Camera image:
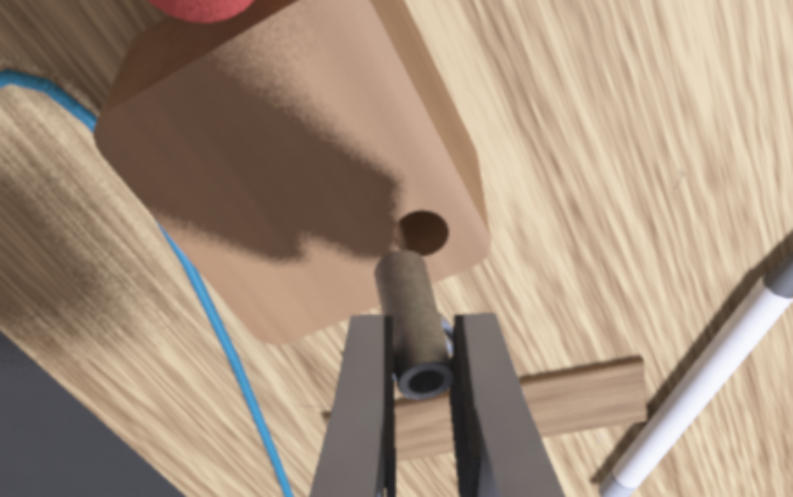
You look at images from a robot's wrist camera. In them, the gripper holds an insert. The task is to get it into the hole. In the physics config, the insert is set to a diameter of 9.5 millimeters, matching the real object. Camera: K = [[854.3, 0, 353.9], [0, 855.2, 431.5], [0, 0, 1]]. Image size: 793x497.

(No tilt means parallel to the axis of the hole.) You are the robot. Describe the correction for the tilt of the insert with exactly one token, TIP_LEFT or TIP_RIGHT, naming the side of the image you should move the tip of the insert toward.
TIP_RIGHT
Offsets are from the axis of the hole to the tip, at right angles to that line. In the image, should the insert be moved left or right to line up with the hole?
Right
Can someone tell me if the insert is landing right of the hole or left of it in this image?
It's landing left of it.
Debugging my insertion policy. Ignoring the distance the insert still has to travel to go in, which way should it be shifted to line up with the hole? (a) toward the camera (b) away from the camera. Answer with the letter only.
a
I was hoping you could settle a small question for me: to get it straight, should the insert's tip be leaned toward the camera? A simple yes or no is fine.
No
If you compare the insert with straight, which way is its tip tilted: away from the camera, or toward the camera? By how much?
Toward the camera, 7 degrees
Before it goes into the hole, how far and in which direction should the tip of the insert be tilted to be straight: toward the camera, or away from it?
7° away from the camera
